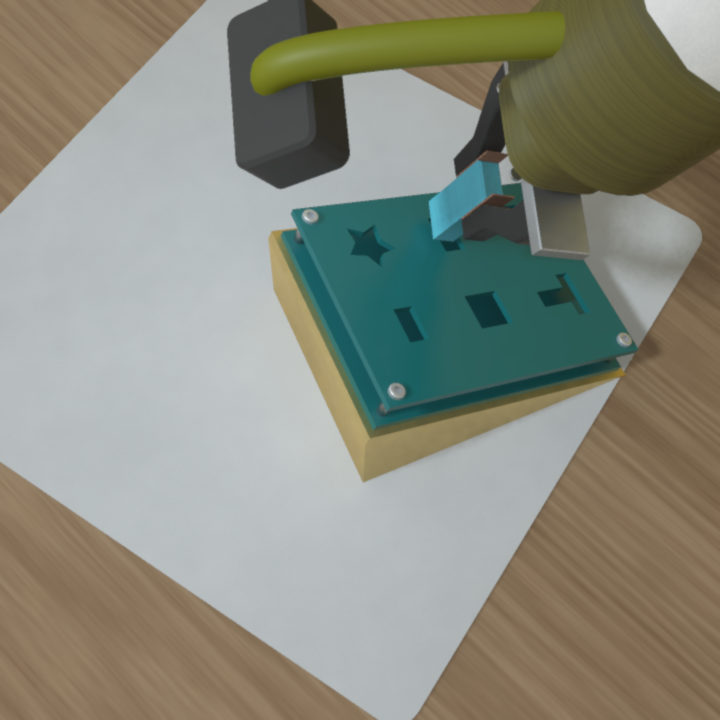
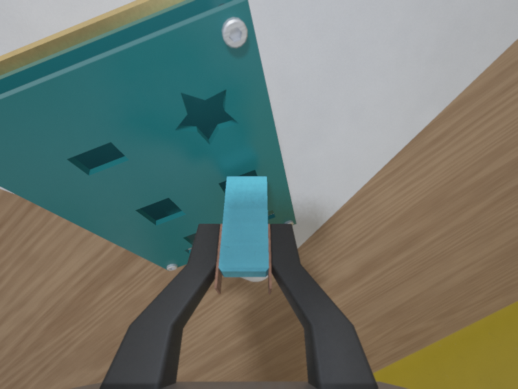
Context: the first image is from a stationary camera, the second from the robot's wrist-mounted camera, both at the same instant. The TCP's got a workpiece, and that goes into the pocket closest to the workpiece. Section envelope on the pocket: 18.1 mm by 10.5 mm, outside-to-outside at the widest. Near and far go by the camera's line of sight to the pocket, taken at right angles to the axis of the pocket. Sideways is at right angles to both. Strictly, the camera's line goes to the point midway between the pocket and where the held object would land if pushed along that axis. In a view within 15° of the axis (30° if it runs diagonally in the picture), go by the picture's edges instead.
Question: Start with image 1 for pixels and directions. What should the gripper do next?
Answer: Swing the workpiece's tail end 12° to the left and 11° away from the viewer, pivoting on its tip. Twist it 13° anticlockwise, as seen from its tail end. Move the workpiece 0.51 cm to the right. Then guide it straight in.
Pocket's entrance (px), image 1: (446, 233)
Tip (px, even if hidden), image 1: (439, 222)
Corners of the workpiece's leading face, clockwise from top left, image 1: (429, 204), (445, 206), (449, 240), (433, 238)
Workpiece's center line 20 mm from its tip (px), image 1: (464, 203)
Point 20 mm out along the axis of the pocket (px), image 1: (466, 203)
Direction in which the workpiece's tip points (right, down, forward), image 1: [-0.43, 0.29, 0.85]
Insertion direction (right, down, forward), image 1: [-0.35, 0.54, 0.77]
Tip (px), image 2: (247, 181)
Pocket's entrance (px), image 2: (239, 183)
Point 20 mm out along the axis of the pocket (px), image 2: (250, 217)
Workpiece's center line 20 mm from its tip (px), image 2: (246, 220)
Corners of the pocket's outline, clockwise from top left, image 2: (218, 183), (255, 169), (260, 182), (226, 195)
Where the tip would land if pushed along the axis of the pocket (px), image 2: (245, 175)
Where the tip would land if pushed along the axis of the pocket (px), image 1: (436, 227)

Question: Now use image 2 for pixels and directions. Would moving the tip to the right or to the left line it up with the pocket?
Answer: Left

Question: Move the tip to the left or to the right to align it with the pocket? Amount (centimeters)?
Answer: 0.35 cm left
